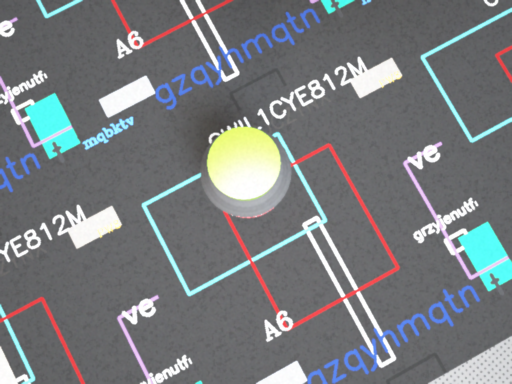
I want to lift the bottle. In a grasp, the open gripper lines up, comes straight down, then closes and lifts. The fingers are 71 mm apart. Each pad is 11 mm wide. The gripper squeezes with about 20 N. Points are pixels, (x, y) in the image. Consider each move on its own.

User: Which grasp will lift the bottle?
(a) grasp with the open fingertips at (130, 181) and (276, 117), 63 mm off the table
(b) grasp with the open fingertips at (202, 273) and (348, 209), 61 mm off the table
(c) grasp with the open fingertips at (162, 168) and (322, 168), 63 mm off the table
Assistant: (c)
